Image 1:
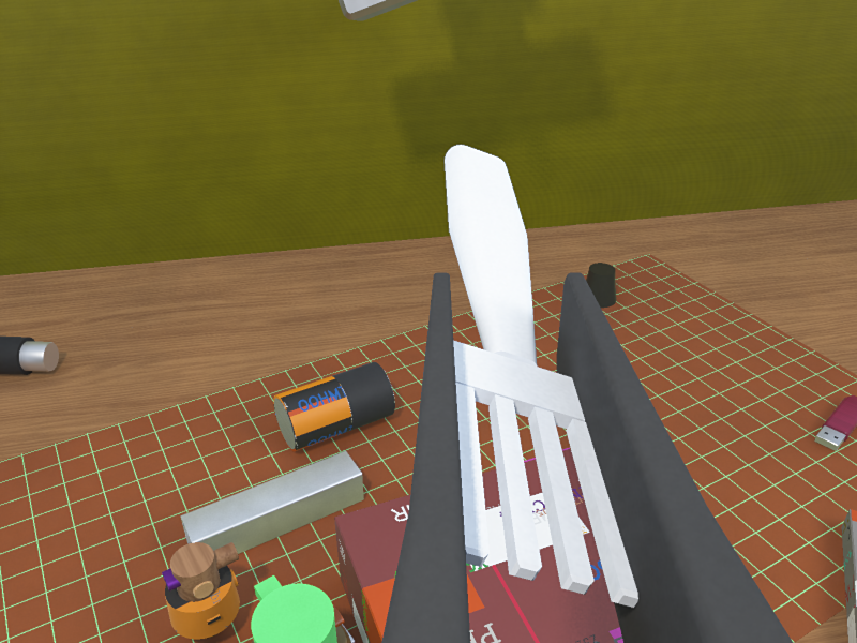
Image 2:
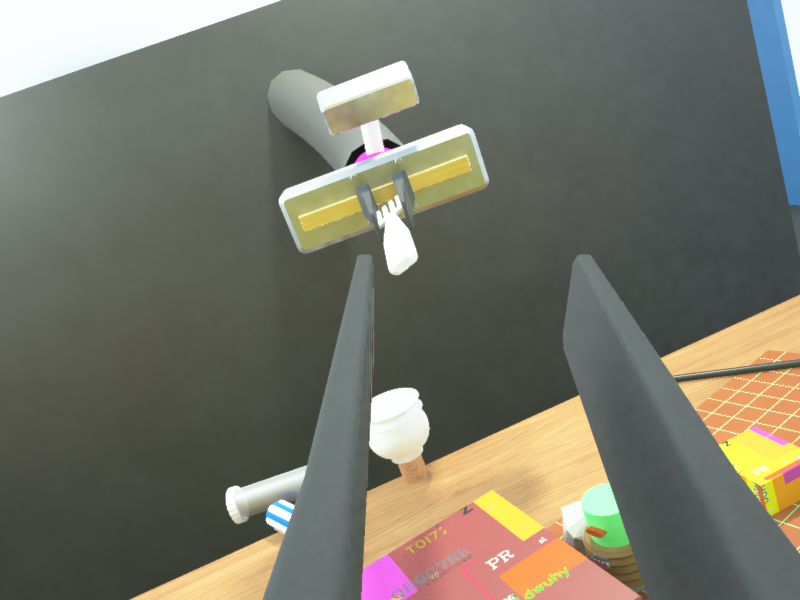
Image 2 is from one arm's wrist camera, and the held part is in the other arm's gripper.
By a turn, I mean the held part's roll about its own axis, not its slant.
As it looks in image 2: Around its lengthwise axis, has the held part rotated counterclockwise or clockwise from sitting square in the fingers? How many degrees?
20 degrees counterclockwise
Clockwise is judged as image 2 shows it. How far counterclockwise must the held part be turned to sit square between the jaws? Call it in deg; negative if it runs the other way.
-20
